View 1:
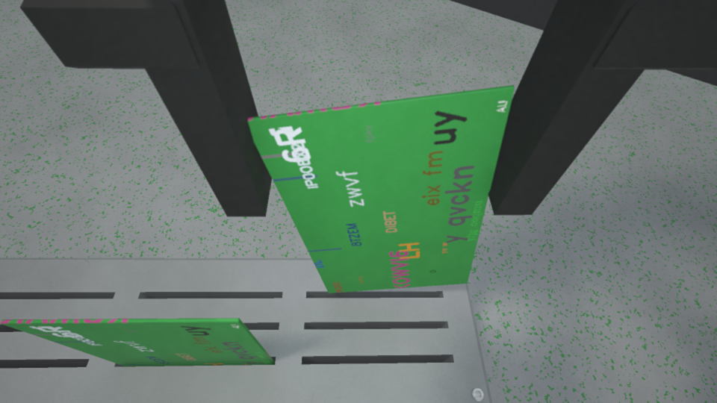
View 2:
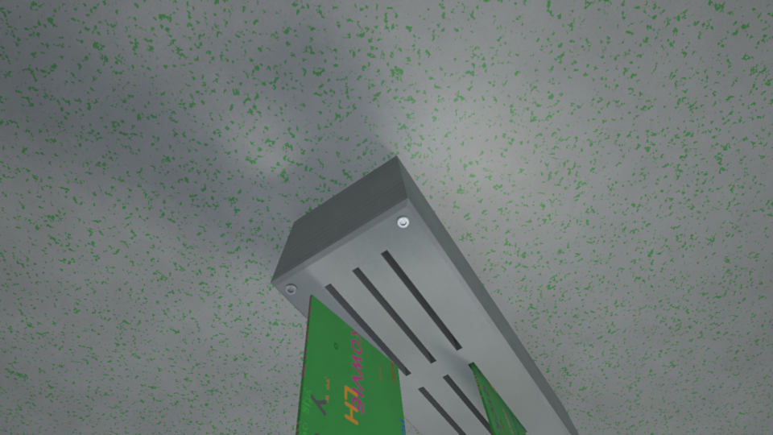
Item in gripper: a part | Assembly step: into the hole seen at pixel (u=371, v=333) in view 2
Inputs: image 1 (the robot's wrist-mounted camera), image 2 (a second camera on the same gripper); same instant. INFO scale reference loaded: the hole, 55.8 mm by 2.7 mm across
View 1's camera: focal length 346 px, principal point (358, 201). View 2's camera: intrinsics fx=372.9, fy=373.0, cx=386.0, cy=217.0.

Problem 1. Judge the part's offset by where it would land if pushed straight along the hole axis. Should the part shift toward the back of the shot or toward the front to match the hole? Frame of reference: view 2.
Toward the back
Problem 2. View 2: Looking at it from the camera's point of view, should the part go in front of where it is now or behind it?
behind
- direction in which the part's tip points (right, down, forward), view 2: [-0.08, -0.60, 0.80]
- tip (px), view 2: (358, 334)
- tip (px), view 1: (396, 287)
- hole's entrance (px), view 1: (375, 294)
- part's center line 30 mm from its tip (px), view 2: (361, 419)
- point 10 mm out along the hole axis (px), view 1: (377, 285)
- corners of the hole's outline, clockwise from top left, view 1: (306, 291), (442, 291), (443, 297), (305, 298)
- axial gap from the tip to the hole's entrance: 7.0 mm
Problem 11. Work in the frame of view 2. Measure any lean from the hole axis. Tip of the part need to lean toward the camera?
No
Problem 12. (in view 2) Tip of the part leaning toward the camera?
Yes
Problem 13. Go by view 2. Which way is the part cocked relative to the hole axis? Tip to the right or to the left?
left
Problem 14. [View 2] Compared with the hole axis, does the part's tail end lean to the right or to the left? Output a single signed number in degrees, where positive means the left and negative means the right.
-2
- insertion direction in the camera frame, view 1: [-0.05, 0.57, 0.82]
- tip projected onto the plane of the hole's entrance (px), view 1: (394, 293)
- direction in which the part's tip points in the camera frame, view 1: [0.14, 0.62, 0.77]
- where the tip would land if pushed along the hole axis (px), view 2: (359, 321)
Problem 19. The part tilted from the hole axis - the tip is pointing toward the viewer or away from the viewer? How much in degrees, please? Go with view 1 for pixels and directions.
0°
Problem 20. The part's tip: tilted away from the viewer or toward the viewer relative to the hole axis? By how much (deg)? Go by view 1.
0°
